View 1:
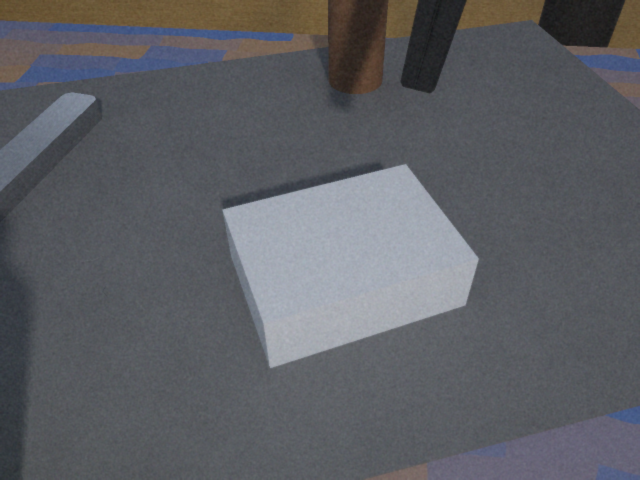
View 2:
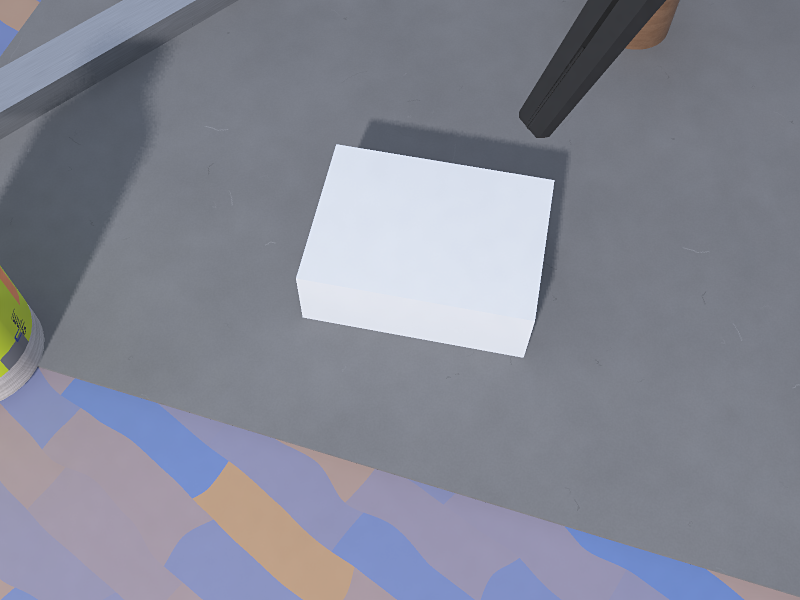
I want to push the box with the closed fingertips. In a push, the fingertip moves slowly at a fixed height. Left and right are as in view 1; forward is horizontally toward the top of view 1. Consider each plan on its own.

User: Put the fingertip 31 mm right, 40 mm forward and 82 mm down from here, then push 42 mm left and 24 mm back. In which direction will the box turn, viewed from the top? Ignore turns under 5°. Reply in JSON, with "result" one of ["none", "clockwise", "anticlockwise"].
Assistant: {"result": "anticlockwise"}

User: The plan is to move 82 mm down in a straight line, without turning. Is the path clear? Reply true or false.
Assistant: false

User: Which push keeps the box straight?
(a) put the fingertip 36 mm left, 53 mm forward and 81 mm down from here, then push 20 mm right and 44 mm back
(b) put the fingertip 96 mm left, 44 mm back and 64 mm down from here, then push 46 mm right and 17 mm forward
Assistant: (b)

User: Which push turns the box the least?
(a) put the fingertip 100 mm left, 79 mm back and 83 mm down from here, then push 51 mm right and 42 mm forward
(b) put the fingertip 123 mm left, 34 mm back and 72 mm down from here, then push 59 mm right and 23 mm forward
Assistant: (a)

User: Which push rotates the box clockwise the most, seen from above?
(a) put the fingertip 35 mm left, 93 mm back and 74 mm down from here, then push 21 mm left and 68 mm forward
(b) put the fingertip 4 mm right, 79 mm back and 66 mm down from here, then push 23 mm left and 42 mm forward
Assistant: (a)

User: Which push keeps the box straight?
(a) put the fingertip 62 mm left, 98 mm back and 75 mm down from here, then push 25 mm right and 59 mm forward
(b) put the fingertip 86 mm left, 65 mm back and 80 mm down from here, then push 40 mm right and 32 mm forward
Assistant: (b)
